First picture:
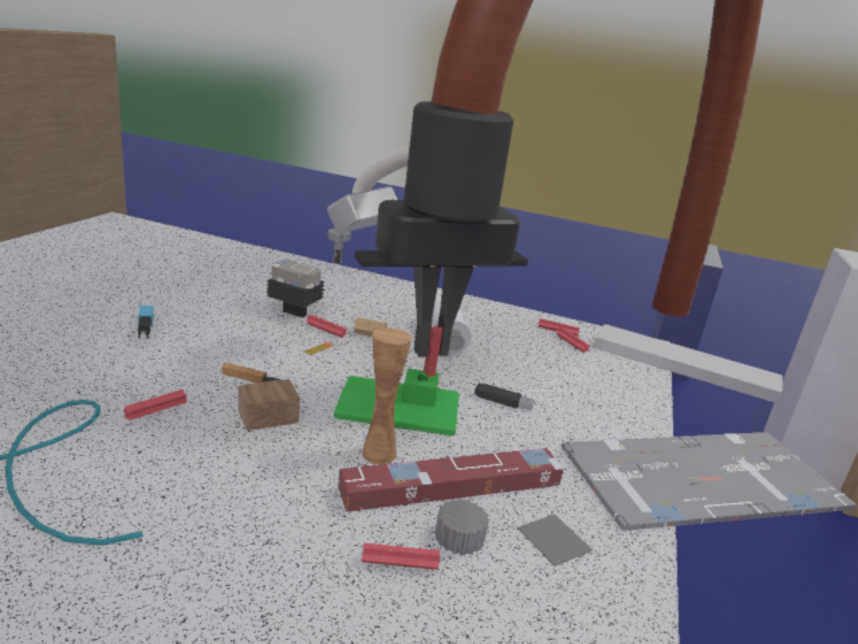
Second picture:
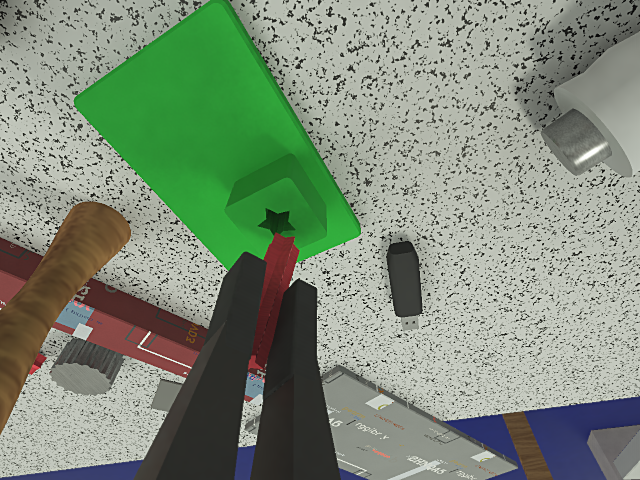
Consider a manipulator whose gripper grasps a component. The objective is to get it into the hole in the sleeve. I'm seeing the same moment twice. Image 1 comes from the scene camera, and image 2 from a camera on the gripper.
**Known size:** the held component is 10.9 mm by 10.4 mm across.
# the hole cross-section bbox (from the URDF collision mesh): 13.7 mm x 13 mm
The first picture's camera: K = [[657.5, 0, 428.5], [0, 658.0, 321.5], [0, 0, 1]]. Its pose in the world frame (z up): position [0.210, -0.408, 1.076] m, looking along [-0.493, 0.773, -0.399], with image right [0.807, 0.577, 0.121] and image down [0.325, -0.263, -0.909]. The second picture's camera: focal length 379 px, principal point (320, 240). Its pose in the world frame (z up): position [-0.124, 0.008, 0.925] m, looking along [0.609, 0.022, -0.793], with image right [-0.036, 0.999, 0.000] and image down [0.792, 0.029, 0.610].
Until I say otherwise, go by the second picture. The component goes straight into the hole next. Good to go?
No. Swing the component's back end 9° right and 7° closer to the camera, pivoting on its leading end. Shift the component 3.6 mm left and 4.7 mm closer to the camera. Then guide it straight in.
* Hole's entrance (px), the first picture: (422, 377)
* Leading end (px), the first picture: (430, 373)
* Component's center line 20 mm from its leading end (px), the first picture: (432, 354)
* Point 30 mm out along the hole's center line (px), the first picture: (426, 345)
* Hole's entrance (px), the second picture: (277, 223)
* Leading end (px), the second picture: (284, 243)
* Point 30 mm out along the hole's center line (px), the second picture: (267, 283)
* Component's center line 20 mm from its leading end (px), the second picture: (269, 288)
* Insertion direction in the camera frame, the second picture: [0.00, -0.61, 0.79]
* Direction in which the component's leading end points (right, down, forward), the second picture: [0.17, -0.68, 0.72]
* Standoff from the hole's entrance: 5.2 mm
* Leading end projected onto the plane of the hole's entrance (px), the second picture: (285, 234)
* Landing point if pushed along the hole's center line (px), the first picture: (429, 378)
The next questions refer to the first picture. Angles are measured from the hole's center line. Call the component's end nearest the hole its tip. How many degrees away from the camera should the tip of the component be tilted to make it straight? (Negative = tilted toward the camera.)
-11°
